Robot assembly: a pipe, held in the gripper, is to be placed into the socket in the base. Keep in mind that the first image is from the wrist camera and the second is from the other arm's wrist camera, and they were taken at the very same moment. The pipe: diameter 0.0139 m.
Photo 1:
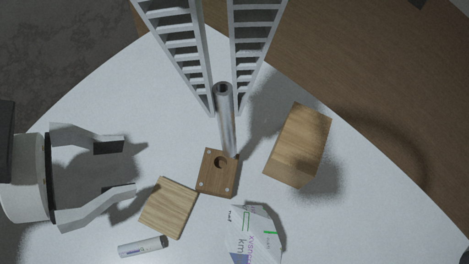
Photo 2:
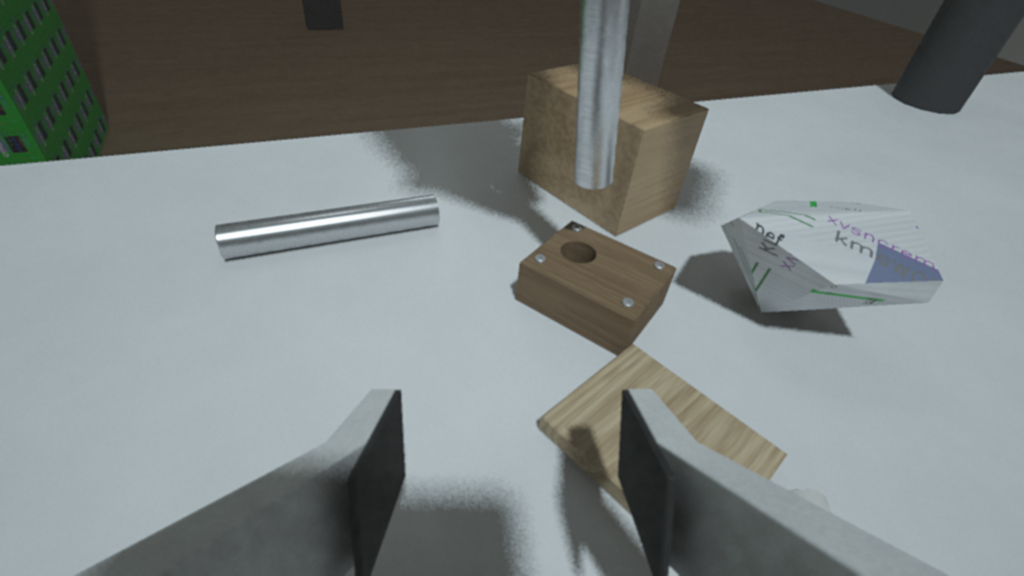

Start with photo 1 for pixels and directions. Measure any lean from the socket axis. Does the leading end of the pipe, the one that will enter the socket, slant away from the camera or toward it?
toward
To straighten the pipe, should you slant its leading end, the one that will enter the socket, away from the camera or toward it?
away
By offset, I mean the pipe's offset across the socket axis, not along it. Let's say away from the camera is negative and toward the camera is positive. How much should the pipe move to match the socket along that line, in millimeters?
+2.8 mm
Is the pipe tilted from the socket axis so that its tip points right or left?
Right
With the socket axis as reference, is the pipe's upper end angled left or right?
Left
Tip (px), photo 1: [229, 151]
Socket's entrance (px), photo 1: [220, 162]
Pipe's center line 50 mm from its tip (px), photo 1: [226, 121]
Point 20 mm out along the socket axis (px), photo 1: [220, 155]
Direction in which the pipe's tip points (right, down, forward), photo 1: [0.04, 0.53, 0.85]
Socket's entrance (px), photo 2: [578, 252]
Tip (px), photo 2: [593, 178]
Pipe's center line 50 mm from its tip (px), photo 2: [603, 33]
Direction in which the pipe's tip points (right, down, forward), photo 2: [0.06, 0.72, 0.69]
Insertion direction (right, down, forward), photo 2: [-0.09, 0.75, 0.65]
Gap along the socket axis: 0.0272 m
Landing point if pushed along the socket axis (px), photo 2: [580, 239]
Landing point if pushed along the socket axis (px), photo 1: [228, 160]
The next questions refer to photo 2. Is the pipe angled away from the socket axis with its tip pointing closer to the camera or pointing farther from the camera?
Farther
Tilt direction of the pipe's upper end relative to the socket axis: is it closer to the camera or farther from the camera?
Closer
